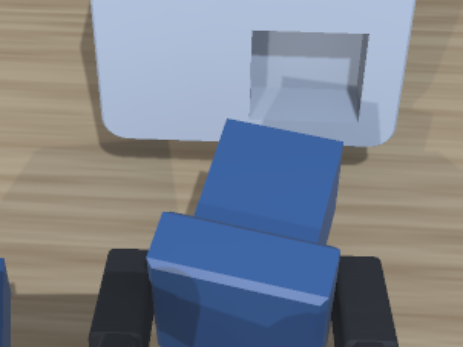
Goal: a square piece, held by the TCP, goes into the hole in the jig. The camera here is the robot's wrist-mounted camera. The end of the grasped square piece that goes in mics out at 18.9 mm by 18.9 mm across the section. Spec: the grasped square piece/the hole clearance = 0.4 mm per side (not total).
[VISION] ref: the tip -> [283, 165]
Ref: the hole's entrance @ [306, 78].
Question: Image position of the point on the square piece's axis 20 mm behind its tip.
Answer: [253, 266]
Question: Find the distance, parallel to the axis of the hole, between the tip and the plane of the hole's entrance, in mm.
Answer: 20 mm
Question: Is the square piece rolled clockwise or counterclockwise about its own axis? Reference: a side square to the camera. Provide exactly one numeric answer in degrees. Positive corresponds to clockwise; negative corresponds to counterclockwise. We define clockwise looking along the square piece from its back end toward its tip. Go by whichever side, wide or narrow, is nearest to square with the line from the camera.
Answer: -8
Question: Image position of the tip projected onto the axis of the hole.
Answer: [307, 154]
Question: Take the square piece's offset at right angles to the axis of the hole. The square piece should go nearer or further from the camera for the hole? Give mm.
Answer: Nearer, 3 mm.
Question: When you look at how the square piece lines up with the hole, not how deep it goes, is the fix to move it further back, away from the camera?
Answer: No
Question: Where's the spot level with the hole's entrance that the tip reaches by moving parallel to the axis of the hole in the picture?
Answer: [283, 89]
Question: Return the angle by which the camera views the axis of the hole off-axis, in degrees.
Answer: 39
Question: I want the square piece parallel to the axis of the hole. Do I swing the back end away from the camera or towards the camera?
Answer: towards
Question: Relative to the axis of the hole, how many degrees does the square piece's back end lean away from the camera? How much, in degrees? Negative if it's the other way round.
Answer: 10
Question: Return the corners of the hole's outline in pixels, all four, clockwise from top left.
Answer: [251, 30], [369, 34], [358, 123], [249, 119]
